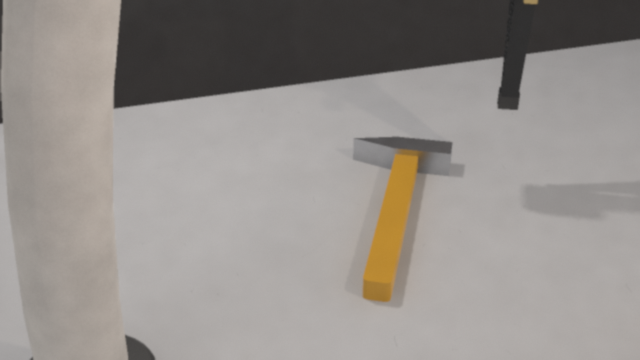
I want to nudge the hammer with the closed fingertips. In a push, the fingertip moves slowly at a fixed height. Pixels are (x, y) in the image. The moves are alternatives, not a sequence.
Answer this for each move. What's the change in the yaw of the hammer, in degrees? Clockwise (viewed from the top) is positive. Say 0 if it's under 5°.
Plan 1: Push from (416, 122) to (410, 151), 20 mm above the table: 0
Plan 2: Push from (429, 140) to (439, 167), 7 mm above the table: 28
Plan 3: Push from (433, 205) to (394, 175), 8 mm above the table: 33
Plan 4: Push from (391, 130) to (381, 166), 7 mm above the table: -35
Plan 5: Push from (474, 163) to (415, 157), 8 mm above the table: -18
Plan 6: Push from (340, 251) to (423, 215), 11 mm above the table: -25
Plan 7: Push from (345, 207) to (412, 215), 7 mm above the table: -21
